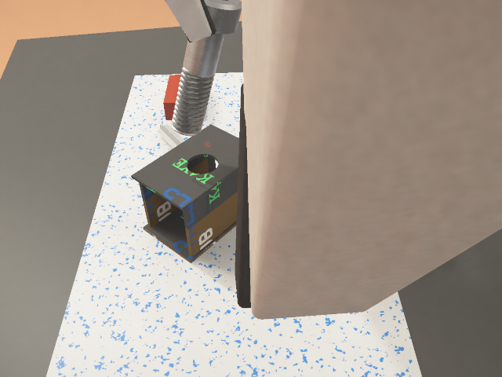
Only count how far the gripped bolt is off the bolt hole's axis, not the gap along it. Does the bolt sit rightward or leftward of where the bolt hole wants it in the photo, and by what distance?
Leftward, 8 mm
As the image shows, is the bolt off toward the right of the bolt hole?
No
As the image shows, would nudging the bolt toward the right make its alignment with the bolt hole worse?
No
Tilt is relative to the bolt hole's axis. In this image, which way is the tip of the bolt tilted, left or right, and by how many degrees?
Left, 17 degrees
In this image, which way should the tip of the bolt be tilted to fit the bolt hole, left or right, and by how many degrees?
Right, 17 degrees
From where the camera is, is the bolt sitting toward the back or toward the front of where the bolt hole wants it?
back
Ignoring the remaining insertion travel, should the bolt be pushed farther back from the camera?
No.
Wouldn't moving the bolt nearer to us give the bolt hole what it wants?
Yes
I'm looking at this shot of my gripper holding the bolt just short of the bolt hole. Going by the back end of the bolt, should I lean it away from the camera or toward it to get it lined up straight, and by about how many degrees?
Toward the camera, 2°
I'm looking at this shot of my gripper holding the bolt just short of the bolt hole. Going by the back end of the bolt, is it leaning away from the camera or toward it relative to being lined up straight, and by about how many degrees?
Away from the camera, 2°
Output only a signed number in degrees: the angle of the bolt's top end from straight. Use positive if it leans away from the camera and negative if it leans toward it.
2
